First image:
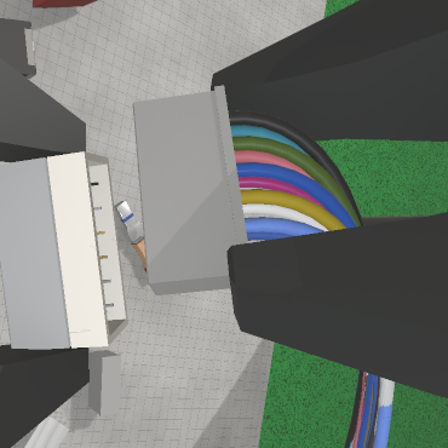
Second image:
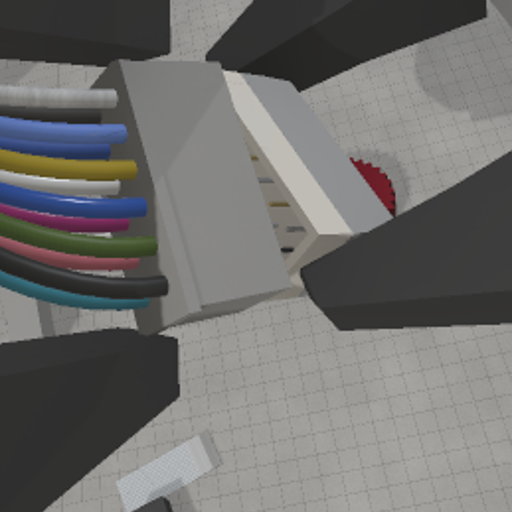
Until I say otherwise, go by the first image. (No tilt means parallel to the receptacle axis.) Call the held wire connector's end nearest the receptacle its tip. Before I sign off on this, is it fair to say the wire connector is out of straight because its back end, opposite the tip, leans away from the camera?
Yes

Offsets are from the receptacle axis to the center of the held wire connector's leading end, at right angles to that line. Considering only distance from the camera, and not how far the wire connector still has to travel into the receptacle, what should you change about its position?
Move it farther from the camera

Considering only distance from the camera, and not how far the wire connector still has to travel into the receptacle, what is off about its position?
It is too close to the camera

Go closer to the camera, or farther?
Farther.

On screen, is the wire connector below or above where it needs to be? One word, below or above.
above

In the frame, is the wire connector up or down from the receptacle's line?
It's up from the line in the frame.

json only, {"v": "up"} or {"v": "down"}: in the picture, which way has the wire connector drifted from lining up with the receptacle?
{"v": "up"}
